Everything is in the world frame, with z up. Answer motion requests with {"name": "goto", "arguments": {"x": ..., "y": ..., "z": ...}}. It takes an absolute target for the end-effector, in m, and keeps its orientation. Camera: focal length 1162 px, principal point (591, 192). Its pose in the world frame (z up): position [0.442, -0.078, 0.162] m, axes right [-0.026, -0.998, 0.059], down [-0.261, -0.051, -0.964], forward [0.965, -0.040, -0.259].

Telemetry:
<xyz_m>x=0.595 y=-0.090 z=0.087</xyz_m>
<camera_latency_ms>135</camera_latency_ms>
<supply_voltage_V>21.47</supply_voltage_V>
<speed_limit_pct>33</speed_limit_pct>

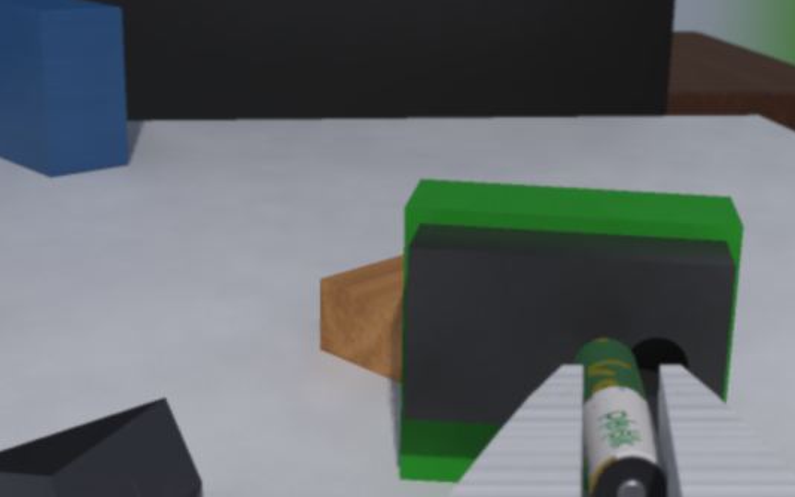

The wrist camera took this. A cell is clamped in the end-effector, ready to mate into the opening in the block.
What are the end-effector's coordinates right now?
x=0.595 y=-0.090 z=0.087
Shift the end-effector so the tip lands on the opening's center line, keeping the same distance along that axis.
{"name": "goto", "arguments": {"x": 0.595, "y": -0.099, "z": 0.084}}
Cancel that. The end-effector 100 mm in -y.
{"name": "goto", "arguments": {"x": 0.595, "y": -0.190, "z": 0.087}}
